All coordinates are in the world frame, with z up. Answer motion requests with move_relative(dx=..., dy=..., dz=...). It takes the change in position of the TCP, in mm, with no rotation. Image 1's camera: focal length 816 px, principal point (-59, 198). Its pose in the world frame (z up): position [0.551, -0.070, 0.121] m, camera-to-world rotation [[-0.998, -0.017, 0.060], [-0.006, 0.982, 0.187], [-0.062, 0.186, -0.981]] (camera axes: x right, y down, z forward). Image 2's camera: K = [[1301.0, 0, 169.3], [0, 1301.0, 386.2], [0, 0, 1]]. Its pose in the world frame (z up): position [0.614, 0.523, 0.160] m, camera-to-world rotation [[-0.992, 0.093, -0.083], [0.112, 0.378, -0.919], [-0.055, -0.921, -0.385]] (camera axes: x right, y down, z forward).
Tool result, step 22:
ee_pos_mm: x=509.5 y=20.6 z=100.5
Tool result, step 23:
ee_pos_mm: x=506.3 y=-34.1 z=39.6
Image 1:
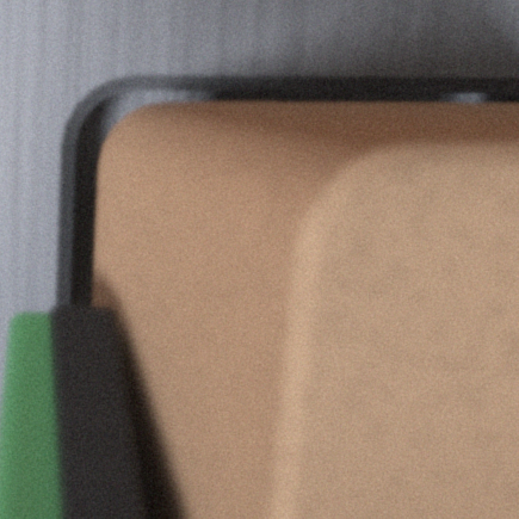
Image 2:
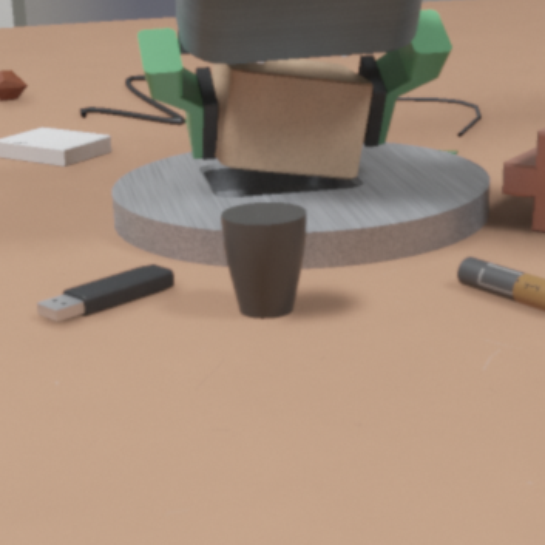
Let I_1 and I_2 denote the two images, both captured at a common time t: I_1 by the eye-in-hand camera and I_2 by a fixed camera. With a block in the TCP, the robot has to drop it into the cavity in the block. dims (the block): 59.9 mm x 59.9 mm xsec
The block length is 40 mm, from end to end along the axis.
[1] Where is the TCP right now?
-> x=506.3 y=-34.1 z=39.6
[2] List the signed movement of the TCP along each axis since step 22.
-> x=-3.2 y=-54.7 z=-60.9
